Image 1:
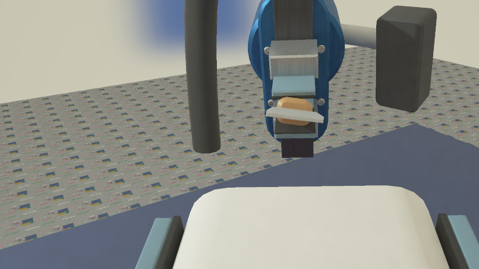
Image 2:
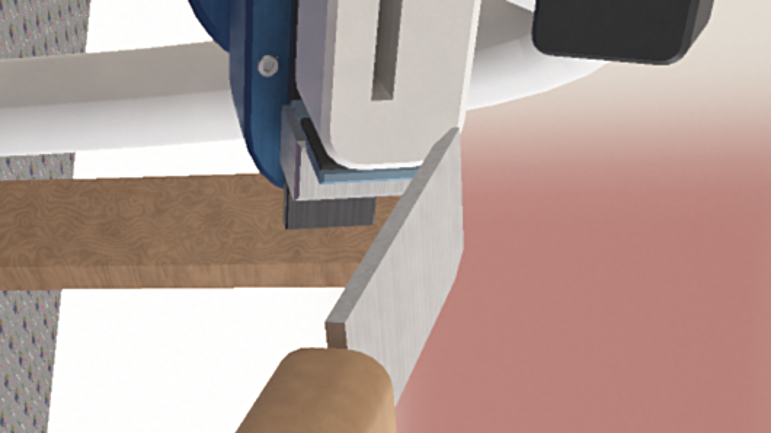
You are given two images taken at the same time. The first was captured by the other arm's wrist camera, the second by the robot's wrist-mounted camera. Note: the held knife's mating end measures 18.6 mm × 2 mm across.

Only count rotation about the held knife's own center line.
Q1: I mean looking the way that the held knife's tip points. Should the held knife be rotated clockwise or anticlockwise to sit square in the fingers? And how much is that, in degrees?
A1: 9° clockwise
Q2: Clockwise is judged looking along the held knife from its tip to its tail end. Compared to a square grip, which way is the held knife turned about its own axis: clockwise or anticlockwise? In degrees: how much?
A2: 9° clockwise
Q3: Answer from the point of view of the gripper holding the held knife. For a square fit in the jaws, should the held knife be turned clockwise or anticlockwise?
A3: Clockwise
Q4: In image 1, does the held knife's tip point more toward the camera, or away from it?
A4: Toward
